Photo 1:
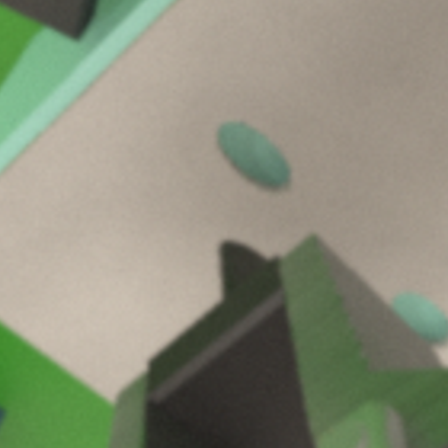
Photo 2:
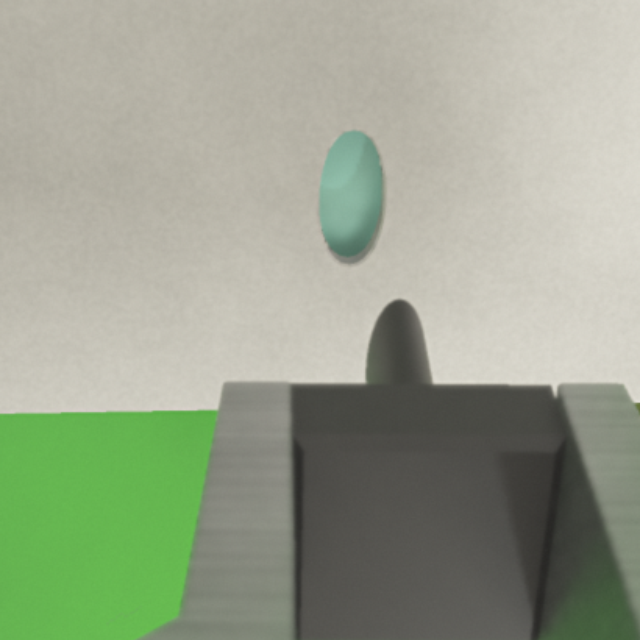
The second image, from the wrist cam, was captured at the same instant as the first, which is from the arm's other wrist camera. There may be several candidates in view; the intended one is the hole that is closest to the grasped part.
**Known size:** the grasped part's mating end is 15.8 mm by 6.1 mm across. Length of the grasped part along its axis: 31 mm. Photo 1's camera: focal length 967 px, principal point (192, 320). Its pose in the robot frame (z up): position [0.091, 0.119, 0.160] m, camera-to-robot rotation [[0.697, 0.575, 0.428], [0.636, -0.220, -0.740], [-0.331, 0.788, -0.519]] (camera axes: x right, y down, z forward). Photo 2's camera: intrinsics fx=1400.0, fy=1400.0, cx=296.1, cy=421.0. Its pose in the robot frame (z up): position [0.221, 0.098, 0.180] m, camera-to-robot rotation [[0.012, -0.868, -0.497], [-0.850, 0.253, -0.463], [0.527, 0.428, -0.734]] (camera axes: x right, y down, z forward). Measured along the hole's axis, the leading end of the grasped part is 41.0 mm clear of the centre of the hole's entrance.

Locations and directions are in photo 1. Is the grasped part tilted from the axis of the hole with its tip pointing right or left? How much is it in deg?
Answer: left, 1 deg

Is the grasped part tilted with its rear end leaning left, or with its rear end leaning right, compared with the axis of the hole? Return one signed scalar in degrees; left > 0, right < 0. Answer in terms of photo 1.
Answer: -1

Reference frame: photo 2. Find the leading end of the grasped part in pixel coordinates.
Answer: (395, 367)

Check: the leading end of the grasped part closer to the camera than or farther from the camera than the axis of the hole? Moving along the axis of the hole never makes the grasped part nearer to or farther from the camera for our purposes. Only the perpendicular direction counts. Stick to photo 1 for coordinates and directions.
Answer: closer

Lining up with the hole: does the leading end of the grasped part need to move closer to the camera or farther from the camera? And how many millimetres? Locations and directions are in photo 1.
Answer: farther, 1.6 mm

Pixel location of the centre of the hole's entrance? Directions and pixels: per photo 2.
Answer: (351, 199)

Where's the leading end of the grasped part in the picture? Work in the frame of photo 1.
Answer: (257, 276)

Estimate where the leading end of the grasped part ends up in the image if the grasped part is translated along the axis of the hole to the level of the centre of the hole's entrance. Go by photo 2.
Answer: (357, 218)

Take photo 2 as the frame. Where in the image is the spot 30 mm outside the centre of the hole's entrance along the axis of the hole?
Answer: (377, 300)

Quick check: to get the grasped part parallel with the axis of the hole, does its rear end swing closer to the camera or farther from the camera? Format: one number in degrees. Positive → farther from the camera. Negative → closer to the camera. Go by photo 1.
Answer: 4

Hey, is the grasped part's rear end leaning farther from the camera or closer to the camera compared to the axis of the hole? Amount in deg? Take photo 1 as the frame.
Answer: closer, 4 deg

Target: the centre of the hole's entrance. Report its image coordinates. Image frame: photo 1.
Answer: (255, 158)

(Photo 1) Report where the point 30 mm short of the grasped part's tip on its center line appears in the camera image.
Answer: (275, 400)

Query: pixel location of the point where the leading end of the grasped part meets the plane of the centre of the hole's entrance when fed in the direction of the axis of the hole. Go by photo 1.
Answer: (242, 152)

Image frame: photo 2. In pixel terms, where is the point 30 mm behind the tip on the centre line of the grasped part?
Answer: (421, 547)
